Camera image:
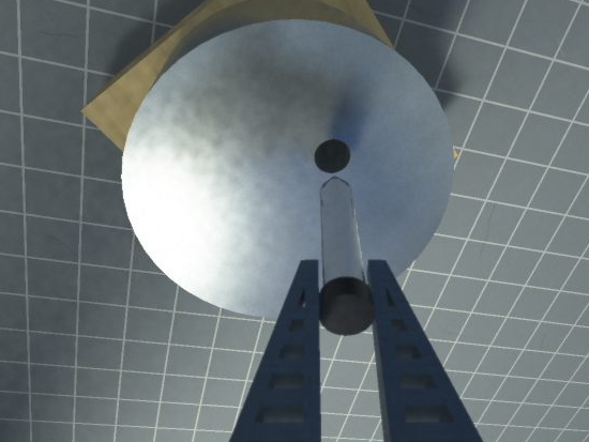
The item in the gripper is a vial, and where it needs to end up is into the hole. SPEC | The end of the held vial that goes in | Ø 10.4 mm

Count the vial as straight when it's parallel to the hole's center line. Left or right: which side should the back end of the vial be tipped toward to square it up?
Right
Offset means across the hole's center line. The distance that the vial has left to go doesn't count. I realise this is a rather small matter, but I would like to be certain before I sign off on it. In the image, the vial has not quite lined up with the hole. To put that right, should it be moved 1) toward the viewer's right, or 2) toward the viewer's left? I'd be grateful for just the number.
1
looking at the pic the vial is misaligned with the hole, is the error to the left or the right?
to the left
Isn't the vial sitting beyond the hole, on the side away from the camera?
Yes
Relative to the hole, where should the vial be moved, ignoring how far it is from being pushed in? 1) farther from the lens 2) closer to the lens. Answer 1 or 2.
2
